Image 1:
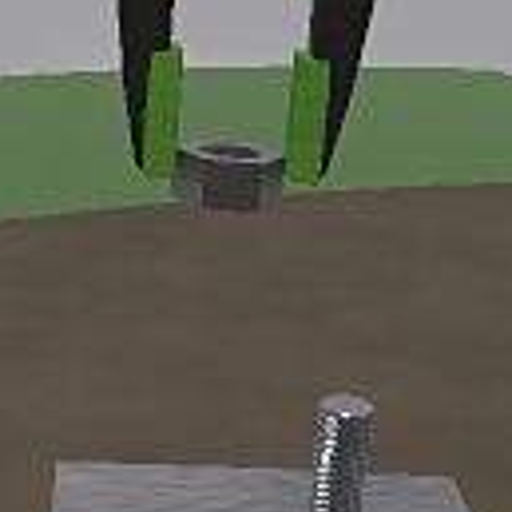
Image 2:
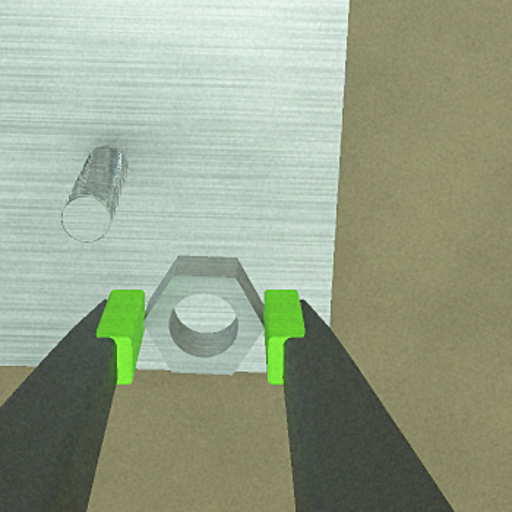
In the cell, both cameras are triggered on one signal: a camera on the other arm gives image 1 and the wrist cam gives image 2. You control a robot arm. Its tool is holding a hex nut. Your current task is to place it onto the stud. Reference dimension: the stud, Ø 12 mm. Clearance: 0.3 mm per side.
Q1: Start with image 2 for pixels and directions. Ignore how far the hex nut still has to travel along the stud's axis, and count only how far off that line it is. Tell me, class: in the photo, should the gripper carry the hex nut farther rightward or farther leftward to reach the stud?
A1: It should carry it farther leftward.
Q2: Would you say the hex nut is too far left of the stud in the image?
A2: No
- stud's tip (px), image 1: (347, 404)
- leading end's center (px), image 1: (225, 200)
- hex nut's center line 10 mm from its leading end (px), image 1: (230, 152)
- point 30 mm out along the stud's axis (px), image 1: (363, 269)
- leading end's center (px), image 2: (206, 302)
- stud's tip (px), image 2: (85, 219)
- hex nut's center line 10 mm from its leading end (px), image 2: (203, 325)
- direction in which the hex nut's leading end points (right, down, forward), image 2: [0.03, -0.28, 0.96]
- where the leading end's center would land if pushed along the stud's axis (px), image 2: (211, 226)
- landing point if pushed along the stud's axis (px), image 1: (211, 397)
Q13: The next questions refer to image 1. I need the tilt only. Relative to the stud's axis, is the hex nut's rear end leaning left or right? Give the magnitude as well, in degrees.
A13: right, 2°
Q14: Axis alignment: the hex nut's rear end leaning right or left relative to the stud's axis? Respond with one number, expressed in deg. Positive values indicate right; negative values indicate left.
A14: 2
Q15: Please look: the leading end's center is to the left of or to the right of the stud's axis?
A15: left
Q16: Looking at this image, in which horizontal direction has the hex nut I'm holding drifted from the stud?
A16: To the left.
